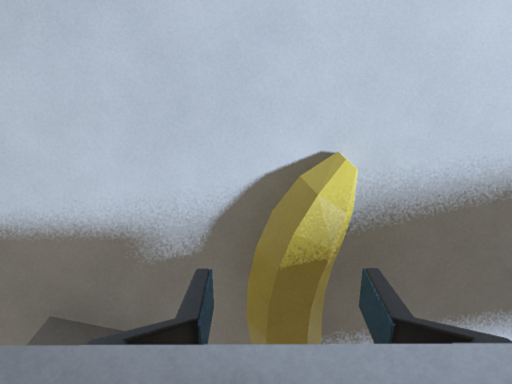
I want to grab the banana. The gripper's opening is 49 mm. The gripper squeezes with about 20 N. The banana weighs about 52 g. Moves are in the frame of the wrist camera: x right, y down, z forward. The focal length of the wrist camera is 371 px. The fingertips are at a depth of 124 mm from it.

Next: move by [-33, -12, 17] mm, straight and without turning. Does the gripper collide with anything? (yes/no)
yes

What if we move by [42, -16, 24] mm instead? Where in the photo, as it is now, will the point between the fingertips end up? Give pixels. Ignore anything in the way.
[386, 230]

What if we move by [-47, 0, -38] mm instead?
[96, 330]

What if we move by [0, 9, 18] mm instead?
[282, 300]

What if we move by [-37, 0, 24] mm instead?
[187, 272]

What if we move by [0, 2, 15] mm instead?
[284, 283]

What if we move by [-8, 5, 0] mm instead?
[263, 301]

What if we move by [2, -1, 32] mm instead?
[285, 264]
